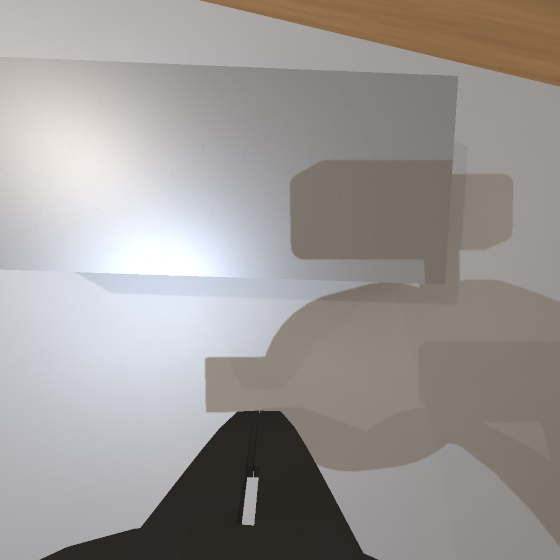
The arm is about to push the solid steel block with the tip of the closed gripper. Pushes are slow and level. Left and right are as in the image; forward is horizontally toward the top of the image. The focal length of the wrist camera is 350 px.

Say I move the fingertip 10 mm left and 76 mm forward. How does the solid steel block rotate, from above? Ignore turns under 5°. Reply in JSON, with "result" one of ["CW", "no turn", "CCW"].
{"result": "no turn"}

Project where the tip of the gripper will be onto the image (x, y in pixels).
(232, 218)

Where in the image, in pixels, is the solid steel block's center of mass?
(231, 185)

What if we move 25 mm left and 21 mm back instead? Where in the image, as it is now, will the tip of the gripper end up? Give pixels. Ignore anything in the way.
(196, 466)
